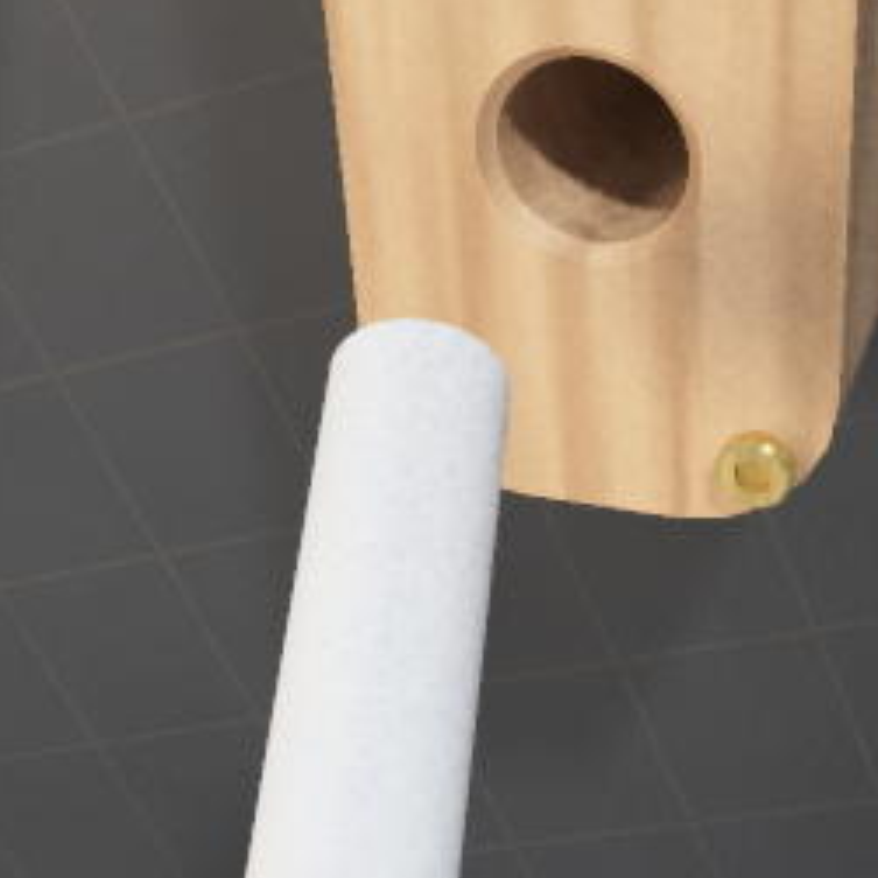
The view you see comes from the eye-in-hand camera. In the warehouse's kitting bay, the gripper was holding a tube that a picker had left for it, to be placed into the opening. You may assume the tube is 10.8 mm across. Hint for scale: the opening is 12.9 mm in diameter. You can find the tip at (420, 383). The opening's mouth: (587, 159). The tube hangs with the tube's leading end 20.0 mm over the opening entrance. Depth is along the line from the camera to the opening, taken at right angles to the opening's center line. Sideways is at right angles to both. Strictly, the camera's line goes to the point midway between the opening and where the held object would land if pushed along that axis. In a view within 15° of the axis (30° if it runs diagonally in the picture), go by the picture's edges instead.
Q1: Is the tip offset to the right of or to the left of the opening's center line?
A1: Left

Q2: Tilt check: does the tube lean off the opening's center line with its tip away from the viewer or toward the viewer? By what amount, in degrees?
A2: 7° toward

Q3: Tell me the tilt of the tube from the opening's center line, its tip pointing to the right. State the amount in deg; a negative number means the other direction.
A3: -18

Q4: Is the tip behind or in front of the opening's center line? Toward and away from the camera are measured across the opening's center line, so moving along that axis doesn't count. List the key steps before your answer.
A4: Tip at (420, 383), opening at (587, 159)
Gap along the axis ≈ 20.0 mm
Pushed straight in, it lands at (523, 227)
Its miss has a component of 92.6 px away from the viewer
Scale that way ≈ 13.07 px/mm
Offset = 92.6 / 13.07 = 7.1 mm
Answer: Behind
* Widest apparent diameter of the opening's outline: 205 px
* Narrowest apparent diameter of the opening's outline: 173 px
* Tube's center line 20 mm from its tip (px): (384, 652)
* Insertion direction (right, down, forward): [0.22, -0.63, 0.74]
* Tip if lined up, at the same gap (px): (489, 312)
